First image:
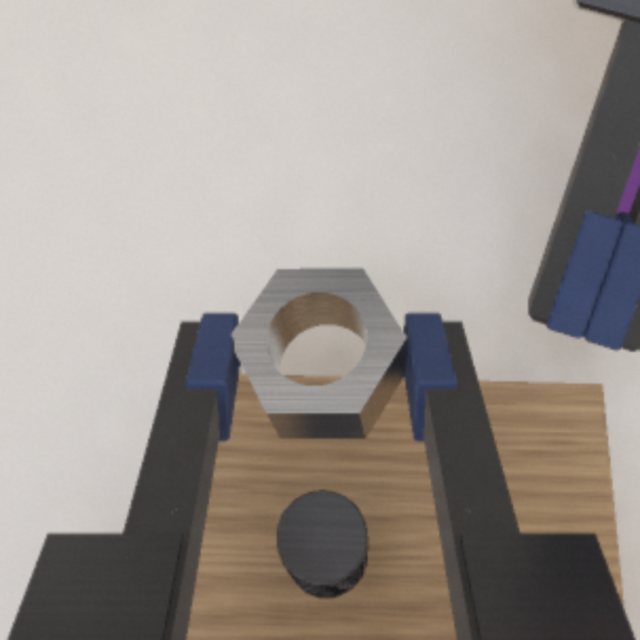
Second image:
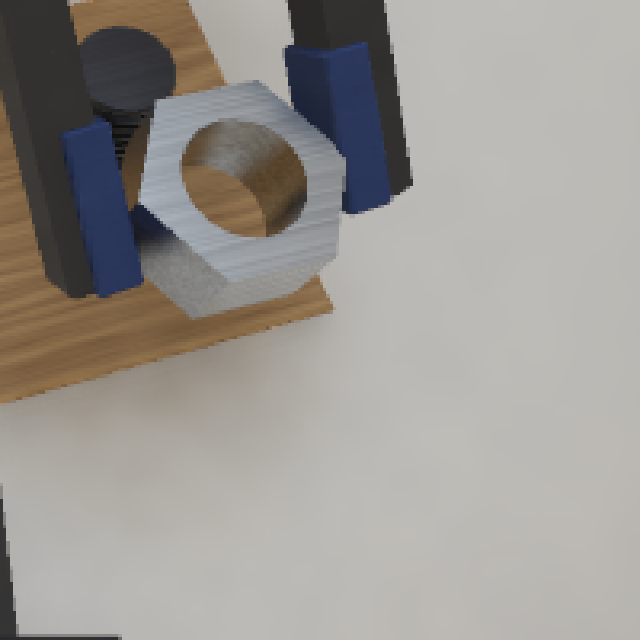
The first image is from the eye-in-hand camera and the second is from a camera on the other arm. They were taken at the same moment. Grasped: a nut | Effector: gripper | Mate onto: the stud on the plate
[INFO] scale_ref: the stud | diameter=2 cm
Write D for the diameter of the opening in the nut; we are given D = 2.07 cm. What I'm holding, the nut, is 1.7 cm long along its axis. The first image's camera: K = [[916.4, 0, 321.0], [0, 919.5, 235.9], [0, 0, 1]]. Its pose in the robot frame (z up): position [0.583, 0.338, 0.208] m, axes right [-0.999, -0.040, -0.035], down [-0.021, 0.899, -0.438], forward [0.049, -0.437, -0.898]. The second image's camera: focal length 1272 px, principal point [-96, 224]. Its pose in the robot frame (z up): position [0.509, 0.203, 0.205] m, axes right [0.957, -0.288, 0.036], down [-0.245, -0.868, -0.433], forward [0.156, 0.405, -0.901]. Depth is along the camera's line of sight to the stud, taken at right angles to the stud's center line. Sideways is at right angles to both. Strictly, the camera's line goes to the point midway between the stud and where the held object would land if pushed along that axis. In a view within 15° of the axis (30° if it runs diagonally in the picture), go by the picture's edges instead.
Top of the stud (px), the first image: [322, 536]
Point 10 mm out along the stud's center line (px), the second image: [136, 36]
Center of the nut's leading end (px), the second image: [206, 220]
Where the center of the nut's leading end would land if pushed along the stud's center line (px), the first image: [326, 374]
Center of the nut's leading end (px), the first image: [325, 368]
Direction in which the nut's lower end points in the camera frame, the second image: [-0.14, 0.40, 0.91]
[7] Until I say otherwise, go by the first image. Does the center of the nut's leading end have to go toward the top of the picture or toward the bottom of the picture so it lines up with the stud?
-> Down
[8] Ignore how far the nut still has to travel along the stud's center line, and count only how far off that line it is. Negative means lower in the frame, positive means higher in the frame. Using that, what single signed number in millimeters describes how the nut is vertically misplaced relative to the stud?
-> +35.0 mm
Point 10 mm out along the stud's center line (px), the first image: [320, 528]
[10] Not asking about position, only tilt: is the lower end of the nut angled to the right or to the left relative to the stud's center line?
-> Right
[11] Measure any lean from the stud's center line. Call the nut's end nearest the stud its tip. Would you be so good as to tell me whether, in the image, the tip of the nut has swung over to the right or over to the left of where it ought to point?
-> It has swung 5° over to the right.
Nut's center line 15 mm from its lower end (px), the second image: [240, 182]
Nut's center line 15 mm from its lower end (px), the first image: [317, 341]
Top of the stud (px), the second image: [125, 67]
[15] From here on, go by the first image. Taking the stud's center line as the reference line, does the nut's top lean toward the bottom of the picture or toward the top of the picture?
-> Up
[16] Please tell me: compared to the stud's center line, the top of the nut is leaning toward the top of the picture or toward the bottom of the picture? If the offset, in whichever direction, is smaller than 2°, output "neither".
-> Up
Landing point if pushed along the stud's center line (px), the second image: [199, 232]
